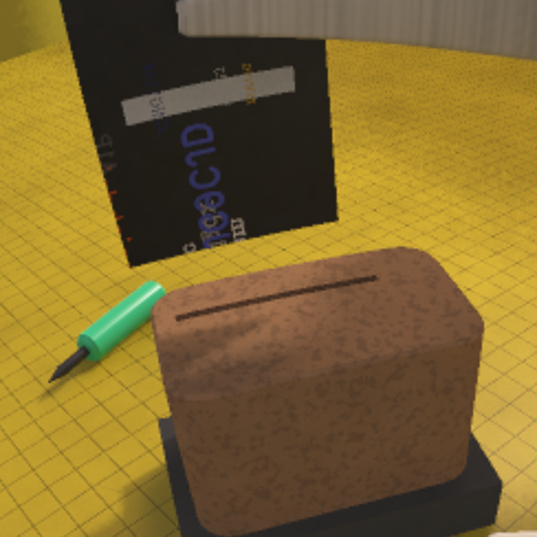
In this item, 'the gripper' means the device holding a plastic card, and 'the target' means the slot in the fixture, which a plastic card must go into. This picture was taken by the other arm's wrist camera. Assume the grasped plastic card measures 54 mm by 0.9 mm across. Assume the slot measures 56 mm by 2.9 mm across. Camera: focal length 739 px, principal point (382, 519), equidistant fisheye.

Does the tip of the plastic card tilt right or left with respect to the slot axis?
Right
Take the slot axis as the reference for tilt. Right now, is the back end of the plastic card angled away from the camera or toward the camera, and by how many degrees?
Toward the camera, 2.6 degrees
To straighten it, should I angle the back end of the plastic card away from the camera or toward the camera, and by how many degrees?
Away from the camera, 2.6 degrees
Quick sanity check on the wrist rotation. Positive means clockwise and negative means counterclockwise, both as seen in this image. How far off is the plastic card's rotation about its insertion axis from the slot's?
2.6°
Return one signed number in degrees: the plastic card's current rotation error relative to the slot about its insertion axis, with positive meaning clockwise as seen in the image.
2.6
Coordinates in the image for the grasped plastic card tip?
(234, 242)
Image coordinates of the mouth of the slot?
(278, 296)
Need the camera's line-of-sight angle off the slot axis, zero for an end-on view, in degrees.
57.1 degrees
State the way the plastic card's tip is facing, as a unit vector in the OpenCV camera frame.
[0.03, 0.59, 0.81]
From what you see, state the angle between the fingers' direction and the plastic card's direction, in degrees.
94.9 degrees
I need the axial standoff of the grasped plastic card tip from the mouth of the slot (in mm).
19 mm
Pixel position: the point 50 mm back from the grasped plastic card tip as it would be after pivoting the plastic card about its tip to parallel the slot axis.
(214, 51)
